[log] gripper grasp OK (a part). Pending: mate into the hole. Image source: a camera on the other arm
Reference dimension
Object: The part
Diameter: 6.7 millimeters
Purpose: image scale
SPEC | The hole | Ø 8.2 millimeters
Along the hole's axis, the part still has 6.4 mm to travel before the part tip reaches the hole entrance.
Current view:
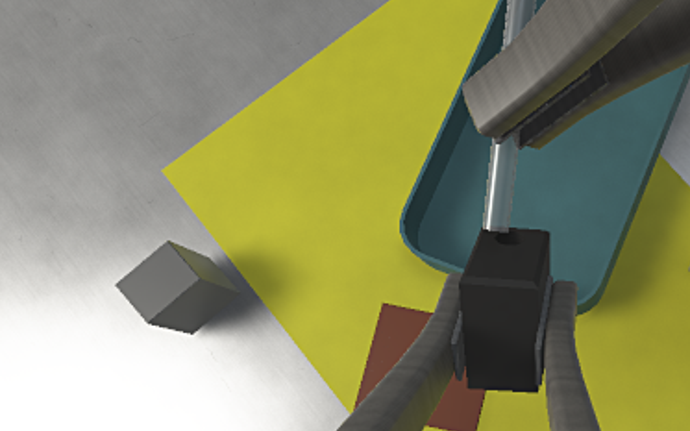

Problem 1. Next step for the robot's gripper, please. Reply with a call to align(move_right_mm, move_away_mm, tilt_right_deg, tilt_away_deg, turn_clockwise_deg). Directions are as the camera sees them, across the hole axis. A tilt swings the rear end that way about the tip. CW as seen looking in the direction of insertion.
align(3.8, 7.6, -9, -24, 0)
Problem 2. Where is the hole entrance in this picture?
(510, 238)
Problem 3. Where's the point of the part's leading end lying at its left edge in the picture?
(482, 228)
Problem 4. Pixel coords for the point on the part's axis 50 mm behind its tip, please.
(519, 26)
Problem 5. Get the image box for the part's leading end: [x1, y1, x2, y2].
[482, 228, 508, 232]
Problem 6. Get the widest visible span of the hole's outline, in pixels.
30 px
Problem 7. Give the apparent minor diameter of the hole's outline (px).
14 px
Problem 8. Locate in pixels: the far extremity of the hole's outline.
(509, 231)
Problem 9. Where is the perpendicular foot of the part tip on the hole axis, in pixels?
(509, 216)
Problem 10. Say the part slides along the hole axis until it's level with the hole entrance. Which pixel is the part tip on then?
(496, 251)
